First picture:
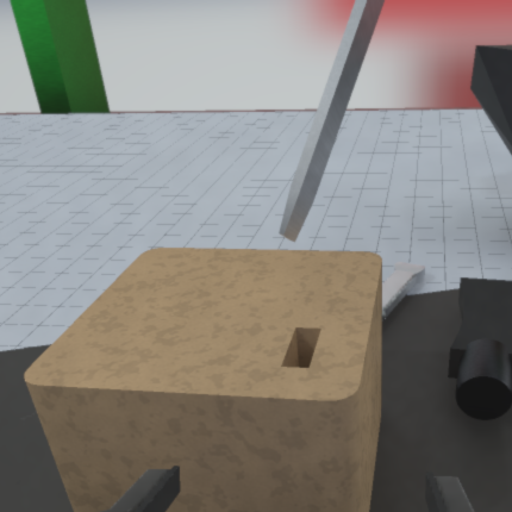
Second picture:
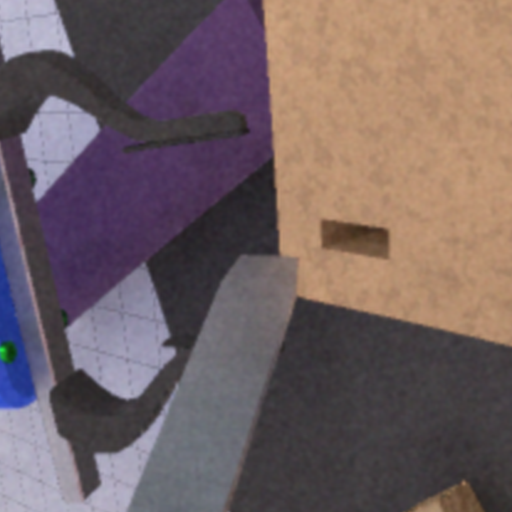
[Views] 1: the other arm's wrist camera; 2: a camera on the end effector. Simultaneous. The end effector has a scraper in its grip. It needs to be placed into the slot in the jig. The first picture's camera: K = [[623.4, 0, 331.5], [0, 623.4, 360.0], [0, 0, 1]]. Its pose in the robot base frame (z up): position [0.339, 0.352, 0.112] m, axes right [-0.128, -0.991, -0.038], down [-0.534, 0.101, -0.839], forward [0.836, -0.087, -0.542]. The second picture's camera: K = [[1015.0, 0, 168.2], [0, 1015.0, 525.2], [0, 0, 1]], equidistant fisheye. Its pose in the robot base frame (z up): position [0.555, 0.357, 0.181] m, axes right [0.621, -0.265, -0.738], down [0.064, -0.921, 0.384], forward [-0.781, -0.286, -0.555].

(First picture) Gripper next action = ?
Swing the scraper's tail end 24° left and 25° toward the camera, pivoting on its tip. Twist it 6° counterclockwise, as seen from its tail end. Shift the scraper 1 mm toward the camera. Then push it straight in.
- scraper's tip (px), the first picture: [287, 238]
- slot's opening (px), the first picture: [302, 346]
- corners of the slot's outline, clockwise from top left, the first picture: [295, 327], [321, 328], [309, 368], [280, 366]
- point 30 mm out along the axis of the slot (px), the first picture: [290, 196]
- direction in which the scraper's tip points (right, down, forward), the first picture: [-0.34, 0.93, 0.11]
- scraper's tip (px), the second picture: [269, 258]
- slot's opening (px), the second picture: [354, 238]
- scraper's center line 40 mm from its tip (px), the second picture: [205, 434]
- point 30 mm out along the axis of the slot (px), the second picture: [229, 278]
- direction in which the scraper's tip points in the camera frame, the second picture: [0.27, -0.73, 0.62]
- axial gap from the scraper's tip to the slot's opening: 22 mm
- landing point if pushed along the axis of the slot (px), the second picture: [358, 231]
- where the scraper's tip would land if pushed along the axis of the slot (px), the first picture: [295, 343]
